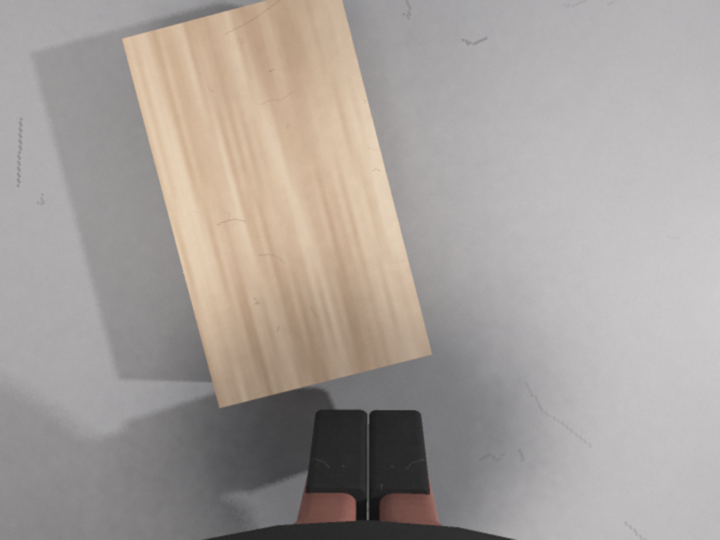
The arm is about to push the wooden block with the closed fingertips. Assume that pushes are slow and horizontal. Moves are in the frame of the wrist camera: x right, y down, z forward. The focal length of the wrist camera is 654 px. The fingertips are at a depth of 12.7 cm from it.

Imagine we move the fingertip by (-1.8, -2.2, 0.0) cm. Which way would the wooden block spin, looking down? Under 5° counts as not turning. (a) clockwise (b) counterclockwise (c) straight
a
